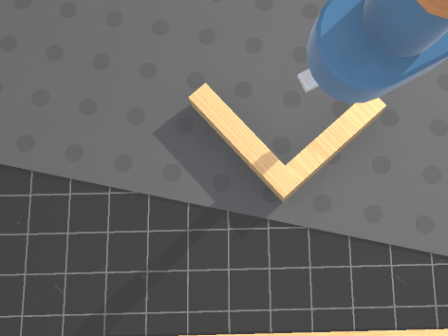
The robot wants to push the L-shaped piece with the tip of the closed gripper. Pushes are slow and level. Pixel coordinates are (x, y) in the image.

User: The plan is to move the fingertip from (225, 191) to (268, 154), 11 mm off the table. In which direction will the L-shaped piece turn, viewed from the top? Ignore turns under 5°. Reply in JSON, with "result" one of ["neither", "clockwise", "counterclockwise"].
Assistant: {"result": "neither"}
